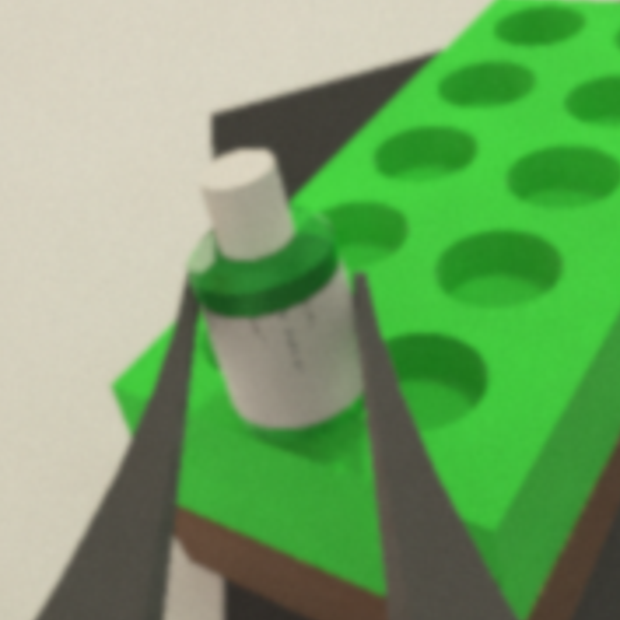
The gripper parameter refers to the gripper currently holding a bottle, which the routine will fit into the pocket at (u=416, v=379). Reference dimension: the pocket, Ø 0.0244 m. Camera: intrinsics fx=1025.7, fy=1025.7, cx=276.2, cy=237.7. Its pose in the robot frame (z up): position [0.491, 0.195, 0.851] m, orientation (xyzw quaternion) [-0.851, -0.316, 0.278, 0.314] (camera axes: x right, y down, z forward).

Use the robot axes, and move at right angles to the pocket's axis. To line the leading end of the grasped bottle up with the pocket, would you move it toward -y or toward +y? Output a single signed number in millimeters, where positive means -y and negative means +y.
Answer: -18

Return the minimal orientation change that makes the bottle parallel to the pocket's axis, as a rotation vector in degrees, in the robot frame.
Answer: [1, 5, -1]

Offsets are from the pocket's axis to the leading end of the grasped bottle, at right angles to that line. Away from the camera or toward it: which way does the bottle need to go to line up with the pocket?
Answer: away

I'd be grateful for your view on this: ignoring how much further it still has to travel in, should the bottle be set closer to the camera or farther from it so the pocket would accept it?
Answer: farther

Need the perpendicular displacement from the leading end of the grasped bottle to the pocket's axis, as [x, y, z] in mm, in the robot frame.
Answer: [7.6, 17.7, -2.2]

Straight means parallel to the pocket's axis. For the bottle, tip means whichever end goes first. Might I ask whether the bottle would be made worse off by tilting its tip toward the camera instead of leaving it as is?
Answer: Yes

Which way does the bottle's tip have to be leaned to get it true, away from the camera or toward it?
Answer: Away

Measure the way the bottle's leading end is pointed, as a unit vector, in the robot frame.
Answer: [0.13, -0.15, -0.98]

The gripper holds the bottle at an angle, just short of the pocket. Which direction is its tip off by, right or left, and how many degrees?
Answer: Right, 3 degrees

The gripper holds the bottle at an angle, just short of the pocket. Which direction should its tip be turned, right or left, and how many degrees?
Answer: Left, 3 degrees

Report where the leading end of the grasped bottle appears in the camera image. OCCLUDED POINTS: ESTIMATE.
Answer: [307, 401]

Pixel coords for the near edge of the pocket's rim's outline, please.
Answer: [430, 430]

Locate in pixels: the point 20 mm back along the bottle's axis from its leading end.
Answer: [277, 305]

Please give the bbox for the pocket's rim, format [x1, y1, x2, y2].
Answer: [347, 332, 488, 432]

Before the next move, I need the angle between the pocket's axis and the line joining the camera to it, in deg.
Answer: 46

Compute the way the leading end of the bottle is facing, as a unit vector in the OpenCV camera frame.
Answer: [0.25, 0.83, 0.49]

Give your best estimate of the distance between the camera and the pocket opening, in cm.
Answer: 17.9 cm

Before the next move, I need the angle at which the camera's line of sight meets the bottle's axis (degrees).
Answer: 51

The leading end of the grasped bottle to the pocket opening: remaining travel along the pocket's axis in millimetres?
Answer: 4 mm

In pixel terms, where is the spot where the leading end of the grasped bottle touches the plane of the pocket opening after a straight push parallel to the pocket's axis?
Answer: [311, 419]
